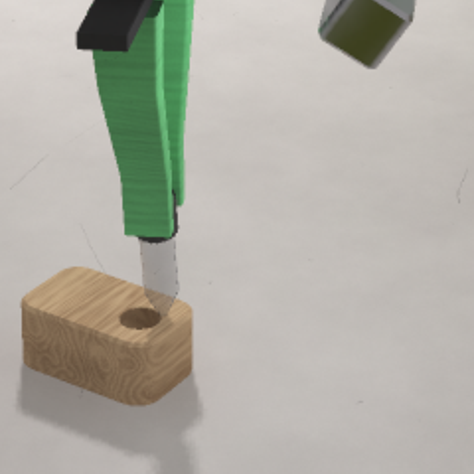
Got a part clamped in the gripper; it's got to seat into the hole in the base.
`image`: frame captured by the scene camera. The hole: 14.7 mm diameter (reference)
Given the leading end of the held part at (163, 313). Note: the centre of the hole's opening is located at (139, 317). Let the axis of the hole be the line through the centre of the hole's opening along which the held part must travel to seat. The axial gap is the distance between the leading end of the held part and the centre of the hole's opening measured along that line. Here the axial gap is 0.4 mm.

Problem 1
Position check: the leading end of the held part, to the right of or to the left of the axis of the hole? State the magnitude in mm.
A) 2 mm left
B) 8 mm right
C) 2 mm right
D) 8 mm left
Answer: B
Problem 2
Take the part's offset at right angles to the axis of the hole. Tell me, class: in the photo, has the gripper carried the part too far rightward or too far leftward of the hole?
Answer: It has carried it too far rightward.
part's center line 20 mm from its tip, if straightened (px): (163, 265)
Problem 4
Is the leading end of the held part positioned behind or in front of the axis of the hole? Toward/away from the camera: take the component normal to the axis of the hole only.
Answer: behind
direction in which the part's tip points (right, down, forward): [-0.03, 0.83, 0.55]
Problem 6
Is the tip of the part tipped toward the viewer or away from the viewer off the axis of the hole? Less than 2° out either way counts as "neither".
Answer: away
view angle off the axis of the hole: 58°
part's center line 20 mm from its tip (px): (159, 270)
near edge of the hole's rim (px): (139, 328)
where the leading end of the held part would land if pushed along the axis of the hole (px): (163, 314)
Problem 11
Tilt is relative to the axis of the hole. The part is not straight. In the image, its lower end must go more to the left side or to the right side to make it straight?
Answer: left
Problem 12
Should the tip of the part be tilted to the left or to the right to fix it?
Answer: The tip should be tilted to the left.
